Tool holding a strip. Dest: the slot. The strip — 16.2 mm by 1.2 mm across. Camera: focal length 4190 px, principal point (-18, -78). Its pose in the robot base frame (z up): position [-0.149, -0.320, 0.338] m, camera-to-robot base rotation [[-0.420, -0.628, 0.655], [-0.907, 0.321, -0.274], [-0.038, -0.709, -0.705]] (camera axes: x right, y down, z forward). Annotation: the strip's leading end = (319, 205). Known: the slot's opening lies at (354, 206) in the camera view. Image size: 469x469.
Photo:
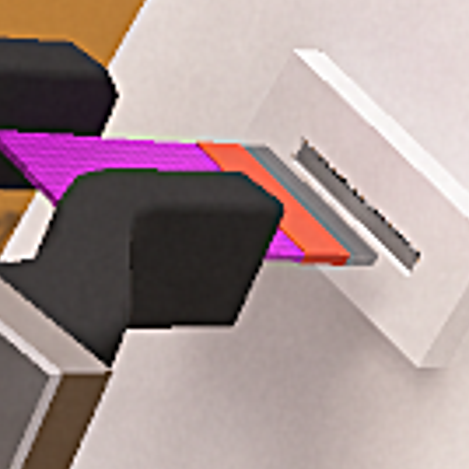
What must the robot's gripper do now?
It's lined up and straight, so guide it straight in.
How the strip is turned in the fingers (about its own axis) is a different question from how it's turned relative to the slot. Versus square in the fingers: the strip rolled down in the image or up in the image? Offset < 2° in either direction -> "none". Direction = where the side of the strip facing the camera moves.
down
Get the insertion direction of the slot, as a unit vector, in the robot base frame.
[0.13, -0.80, -0.58]
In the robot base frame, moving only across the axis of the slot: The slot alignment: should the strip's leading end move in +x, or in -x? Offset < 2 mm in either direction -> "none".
none
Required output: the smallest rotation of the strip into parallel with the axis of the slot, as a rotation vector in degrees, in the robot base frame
[0, 0, 0]
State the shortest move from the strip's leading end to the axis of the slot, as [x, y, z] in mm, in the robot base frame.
[0.1, 0.0, 0.0]
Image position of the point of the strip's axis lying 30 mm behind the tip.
(93, 194)
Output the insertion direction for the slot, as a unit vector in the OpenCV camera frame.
[0.69, 0.07, 0.72]
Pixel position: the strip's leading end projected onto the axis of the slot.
(319, 204)
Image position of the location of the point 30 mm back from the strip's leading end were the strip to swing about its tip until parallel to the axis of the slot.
(93, 198)
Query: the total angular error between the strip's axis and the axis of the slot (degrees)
0.6°
